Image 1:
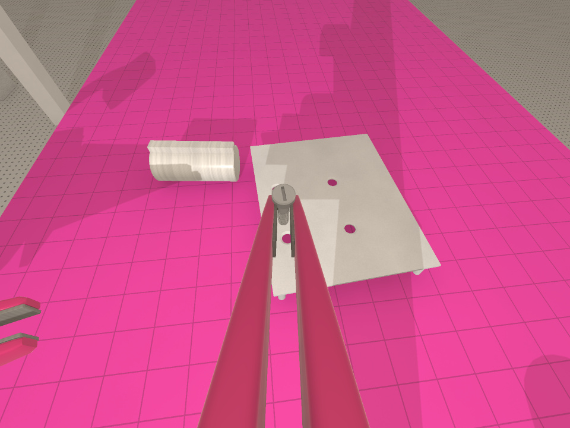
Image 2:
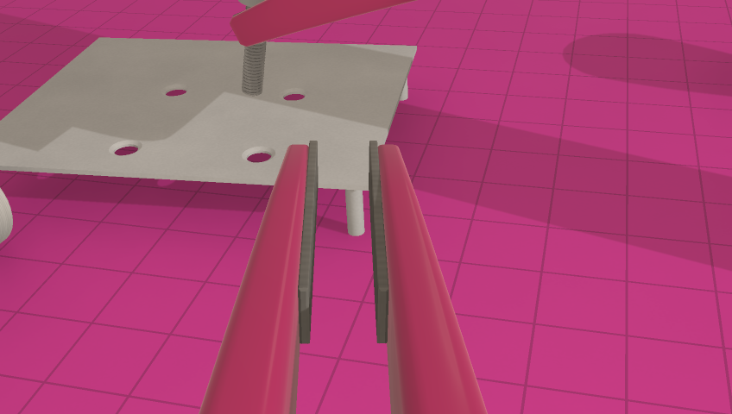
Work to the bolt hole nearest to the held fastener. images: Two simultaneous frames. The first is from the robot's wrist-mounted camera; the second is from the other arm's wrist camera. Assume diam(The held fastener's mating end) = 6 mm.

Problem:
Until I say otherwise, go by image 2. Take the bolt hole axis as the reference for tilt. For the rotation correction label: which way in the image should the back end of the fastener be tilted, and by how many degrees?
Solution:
Left, 10°

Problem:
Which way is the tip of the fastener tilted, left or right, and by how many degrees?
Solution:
Left, 10 degrees

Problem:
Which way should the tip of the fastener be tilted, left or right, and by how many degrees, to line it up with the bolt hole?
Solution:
Right, 10 degrees

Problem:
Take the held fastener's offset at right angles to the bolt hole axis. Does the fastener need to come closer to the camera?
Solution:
No.

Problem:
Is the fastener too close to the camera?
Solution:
Yes.

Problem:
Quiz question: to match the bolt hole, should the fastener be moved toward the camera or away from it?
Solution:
Away from it

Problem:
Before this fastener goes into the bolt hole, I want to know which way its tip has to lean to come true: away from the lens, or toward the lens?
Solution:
Toward the lens

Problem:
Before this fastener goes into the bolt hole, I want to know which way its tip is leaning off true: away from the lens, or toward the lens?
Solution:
Away from the lens

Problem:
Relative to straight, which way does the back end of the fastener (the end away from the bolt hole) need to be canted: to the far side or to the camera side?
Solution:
Far side
